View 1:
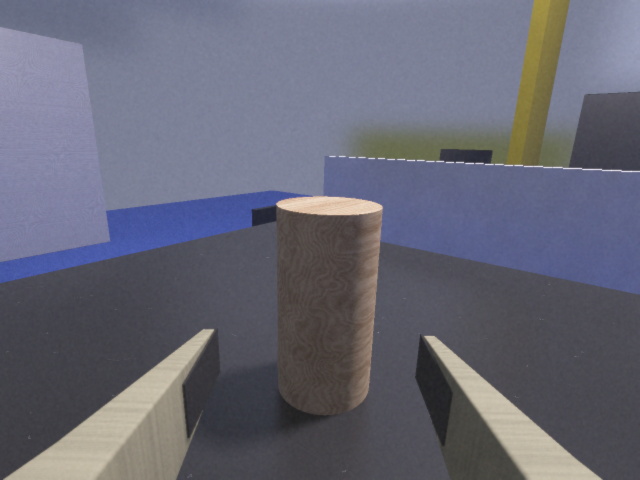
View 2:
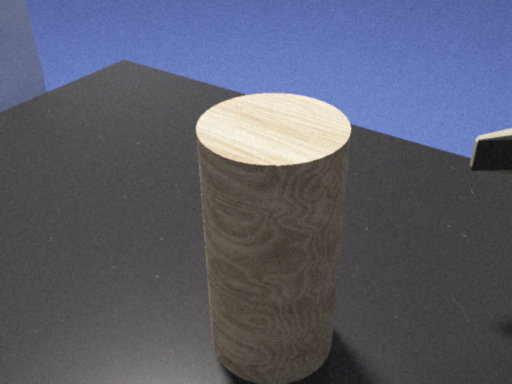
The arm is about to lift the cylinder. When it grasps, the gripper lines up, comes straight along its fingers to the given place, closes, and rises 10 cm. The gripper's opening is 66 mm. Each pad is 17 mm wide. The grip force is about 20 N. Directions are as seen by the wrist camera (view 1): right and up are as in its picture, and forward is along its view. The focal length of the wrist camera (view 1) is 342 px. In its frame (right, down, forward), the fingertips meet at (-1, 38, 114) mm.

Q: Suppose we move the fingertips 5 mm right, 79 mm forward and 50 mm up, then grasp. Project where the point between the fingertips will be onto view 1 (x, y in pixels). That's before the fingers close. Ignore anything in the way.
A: (328, 218)

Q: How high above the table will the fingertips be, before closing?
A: 113 mm

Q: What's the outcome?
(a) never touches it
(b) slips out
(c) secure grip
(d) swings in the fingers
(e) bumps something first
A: c
